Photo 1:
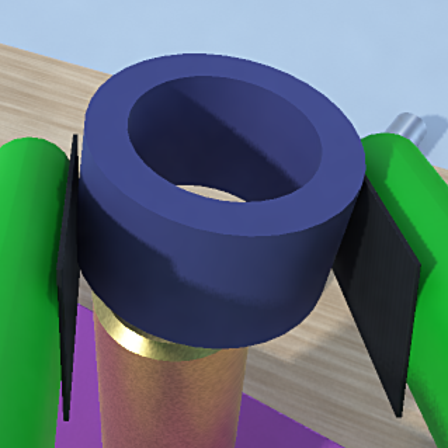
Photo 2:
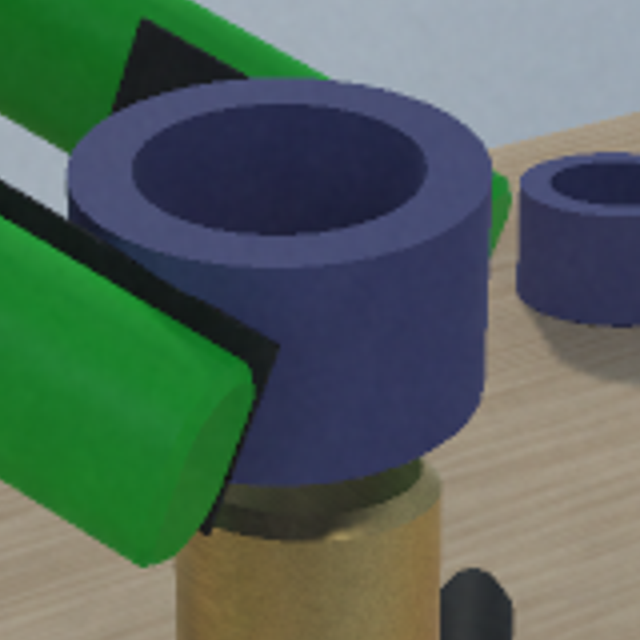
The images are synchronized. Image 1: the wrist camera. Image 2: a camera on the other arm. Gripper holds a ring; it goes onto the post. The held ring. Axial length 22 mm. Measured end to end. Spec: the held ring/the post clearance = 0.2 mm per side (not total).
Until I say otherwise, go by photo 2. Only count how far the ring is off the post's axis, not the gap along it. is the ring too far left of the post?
yes
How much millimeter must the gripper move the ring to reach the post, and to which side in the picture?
2.4 mm to the right
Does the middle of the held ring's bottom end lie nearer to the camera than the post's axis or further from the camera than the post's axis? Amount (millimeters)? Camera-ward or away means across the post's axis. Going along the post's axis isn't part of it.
2.9 mm nearer
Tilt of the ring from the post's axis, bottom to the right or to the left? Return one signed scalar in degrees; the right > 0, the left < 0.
-0.2
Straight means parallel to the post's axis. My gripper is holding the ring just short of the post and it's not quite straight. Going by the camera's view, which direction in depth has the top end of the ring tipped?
Toward the camera
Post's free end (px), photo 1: [173, 283]
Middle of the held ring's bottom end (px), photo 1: [199, 245]
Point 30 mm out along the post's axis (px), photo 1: [177, 146]
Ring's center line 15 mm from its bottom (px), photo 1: [216, 170]
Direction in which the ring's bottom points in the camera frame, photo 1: [-0.10, 0.78, 0.62]
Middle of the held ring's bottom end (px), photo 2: [280, 379]
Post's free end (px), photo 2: [307, 466]
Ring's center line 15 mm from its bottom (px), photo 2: [279, 234]
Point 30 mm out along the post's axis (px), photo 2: [305, 162]
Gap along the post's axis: 10.1 mm
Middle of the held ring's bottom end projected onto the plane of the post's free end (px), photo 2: [281, 478]
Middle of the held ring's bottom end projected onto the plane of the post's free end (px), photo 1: [196, 286]
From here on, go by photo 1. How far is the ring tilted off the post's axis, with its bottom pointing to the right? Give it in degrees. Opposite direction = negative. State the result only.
-6.5
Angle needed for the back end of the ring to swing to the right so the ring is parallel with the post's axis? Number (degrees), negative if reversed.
-6.5
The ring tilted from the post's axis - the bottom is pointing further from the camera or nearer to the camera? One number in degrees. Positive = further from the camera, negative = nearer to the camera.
-4.6
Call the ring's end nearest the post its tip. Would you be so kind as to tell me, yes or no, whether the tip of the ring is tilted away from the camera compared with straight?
No
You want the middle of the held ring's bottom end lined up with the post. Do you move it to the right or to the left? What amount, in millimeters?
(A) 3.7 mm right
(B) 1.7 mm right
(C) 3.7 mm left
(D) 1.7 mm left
C
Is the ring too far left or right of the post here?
right
